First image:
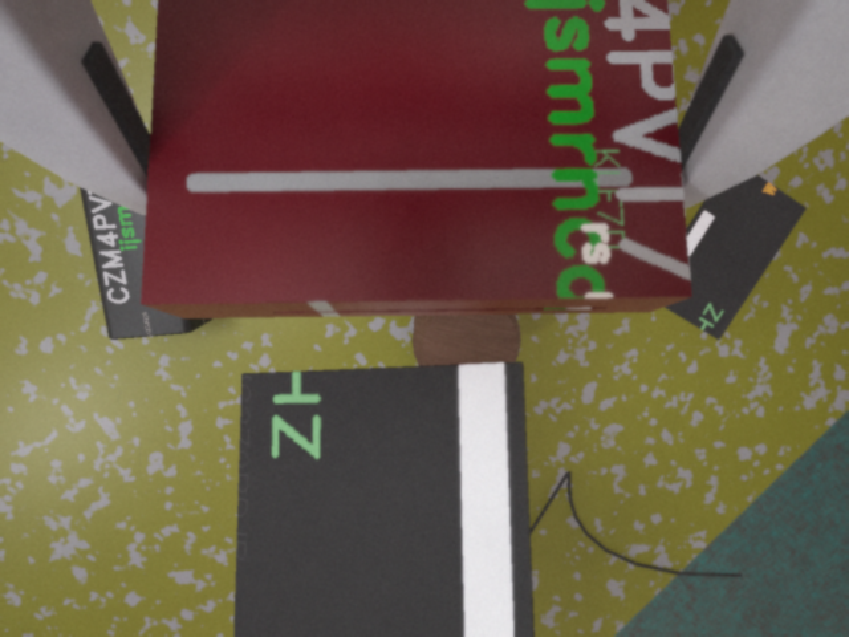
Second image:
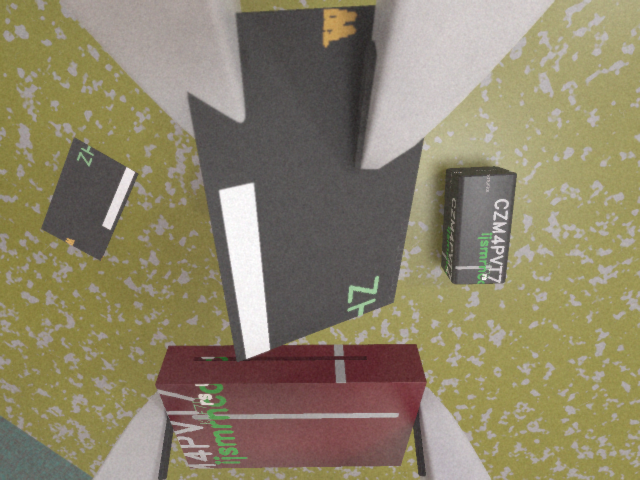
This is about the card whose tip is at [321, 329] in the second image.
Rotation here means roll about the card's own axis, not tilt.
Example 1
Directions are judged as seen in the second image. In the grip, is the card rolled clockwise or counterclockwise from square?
counterclockwise
